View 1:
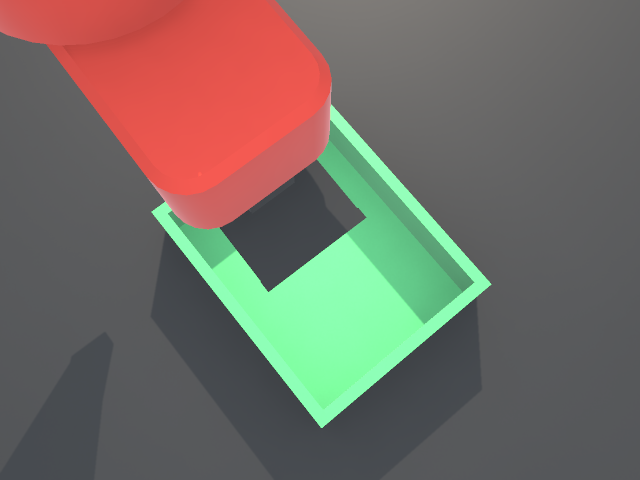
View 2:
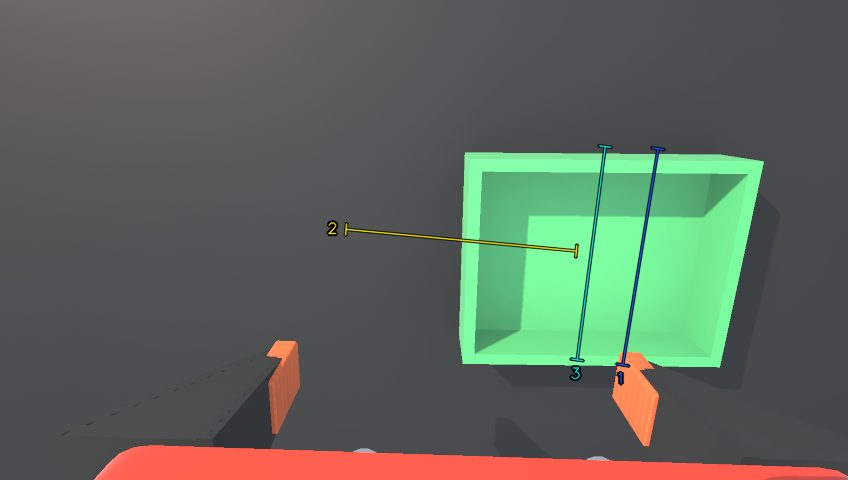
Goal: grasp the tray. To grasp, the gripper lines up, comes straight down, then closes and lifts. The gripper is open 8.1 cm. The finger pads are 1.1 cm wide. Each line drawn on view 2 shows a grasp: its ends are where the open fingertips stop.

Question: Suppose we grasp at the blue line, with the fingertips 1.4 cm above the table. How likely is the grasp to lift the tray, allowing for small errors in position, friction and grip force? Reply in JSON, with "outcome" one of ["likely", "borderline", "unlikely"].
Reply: {"outcome": "likely"}
